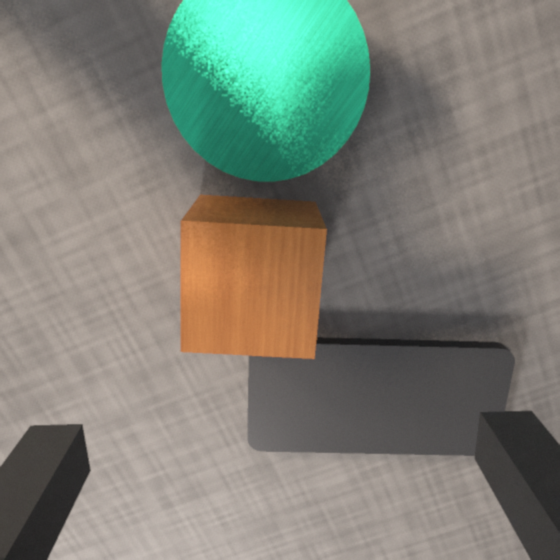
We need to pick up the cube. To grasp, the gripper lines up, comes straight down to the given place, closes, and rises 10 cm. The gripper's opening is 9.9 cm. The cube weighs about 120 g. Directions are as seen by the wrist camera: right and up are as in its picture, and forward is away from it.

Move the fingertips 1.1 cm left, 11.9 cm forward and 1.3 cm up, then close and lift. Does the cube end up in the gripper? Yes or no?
Yes

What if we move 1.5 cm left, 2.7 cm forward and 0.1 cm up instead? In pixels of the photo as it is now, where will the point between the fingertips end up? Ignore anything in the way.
(232, 409)

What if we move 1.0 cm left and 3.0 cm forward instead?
(251, 409)
